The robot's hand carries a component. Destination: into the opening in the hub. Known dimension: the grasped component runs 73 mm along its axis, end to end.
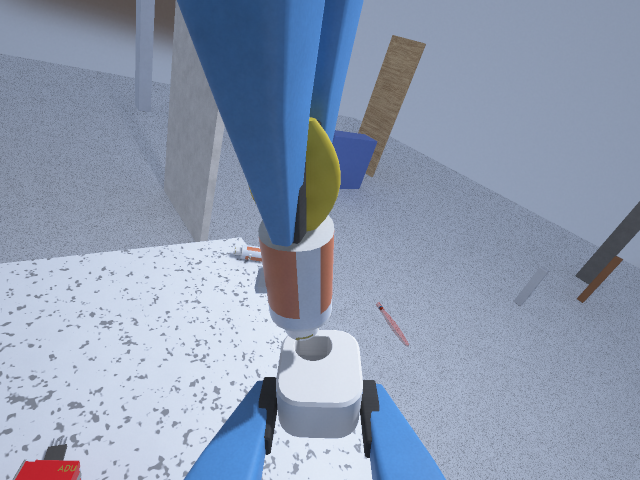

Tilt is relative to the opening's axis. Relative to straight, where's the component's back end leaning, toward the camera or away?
It's leaning toward the camera.
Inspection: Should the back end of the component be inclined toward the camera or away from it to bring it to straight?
The back end should be inclined 7° away from the camera.
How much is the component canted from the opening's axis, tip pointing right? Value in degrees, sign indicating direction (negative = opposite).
1
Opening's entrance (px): [313, 345]
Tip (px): [302, 326]
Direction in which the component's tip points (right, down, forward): [0.00, 0.78, 0.62]
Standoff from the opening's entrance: 9.6 mm
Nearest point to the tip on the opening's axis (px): [313, 326]
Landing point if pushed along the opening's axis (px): [302, 345]
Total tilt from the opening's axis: 7 degrees
